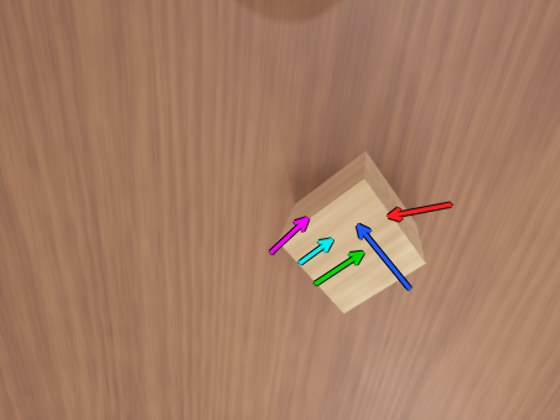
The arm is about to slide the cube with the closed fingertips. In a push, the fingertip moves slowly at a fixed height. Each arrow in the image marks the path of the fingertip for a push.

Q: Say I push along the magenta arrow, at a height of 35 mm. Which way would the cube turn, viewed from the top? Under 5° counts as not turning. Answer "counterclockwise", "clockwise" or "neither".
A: clockwise
